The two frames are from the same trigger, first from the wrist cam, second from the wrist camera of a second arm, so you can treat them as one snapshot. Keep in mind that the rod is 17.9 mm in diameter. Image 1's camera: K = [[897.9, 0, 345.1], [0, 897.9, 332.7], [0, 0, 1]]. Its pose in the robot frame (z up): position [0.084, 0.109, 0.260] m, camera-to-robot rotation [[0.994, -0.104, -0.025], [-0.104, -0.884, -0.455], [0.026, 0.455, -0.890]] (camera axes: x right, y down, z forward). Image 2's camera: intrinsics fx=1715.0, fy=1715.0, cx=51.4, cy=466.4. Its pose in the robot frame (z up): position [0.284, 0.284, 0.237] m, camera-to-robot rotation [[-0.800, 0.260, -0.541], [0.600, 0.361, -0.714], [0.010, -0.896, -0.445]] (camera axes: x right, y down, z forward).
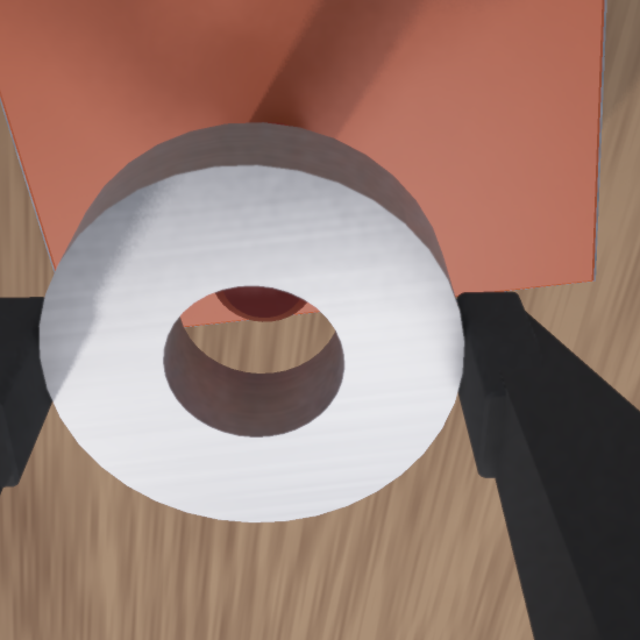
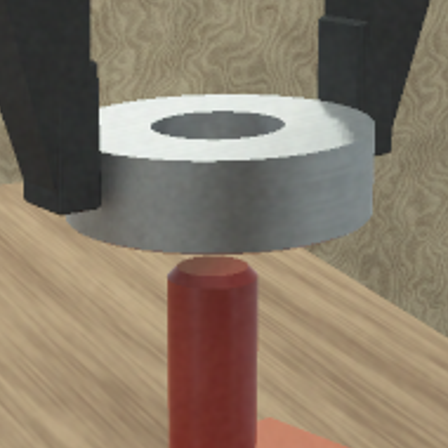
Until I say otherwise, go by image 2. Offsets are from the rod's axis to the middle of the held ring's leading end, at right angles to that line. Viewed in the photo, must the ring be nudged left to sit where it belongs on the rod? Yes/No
Yes
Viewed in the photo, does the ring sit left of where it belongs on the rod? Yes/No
No
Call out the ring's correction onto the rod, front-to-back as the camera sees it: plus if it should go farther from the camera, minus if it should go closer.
+1.4 mm
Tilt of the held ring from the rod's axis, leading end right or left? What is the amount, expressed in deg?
0°
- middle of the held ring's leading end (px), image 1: (260, 305)
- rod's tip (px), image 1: (263, 281)
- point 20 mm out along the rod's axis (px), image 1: (256, 345)
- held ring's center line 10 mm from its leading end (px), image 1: (256, 339)
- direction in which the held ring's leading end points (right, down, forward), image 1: [-0.04, -0.52, 0.85]
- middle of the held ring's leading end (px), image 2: (217, 212)
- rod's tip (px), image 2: (212, 265)
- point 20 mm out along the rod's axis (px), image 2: (212, 164)
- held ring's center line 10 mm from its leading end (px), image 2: (217, 161)
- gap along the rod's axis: 11.0 mm
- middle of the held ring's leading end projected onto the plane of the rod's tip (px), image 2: (217, 267)
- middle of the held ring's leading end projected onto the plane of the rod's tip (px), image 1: (263, 273)
